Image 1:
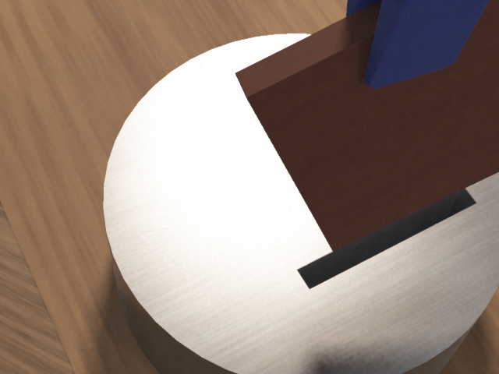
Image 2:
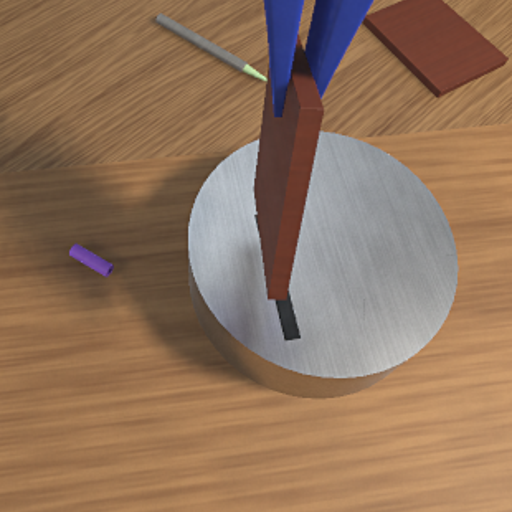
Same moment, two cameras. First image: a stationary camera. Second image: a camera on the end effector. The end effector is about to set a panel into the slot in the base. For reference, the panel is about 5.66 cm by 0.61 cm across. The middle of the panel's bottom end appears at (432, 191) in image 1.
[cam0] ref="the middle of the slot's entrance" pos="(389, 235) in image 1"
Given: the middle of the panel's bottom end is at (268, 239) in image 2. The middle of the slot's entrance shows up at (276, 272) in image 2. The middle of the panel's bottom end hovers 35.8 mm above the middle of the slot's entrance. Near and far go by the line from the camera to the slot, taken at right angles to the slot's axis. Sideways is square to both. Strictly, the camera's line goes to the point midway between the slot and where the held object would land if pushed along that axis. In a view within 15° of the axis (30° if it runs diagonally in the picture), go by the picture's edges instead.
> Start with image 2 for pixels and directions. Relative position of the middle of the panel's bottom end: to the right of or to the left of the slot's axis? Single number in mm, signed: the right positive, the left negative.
-6.8
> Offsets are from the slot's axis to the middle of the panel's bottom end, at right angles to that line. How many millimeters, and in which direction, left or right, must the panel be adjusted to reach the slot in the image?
6.8 mm, right
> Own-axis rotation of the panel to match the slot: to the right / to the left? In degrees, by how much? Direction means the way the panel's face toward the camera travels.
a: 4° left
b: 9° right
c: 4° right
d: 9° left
b
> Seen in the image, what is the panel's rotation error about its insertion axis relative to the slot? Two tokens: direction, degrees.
clockwise 9
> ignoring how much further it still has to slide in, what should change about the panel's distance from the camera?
make it farther
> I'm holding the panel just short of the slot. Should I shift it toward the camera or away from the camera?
I should shift it away from the camera.
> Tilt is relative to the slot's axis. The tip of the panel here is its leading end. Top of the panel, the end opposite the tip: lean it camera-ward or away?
Camera-ward
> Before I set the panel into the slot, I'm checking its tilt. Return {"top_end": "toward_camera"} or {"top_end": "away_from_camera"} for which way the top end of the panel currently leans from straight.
{"top_end": "away_from_camera"}
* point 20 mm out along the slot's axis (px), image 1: (403, 199)
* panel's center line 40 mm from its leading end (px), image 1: (413, 111)
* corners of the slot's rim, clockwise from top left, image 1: (297, 269), (462, 185), (476, 202), (309, 288)
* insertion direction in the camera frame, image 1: [-0.05, 0.51, 0.86]
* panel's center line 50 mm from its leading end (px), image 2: (285, 127)
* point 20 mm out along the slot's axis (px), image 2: (282, 253)
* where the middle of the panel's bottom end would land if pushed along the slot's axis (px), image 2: (258, 274)
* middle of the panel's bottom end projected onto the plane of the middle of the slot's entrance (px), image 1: (403, 256)
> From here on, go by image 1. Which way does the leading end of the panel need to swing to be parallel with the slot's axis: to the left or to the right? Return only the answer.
left
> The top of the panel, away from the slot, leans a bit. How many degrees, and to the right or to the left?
15° to the left
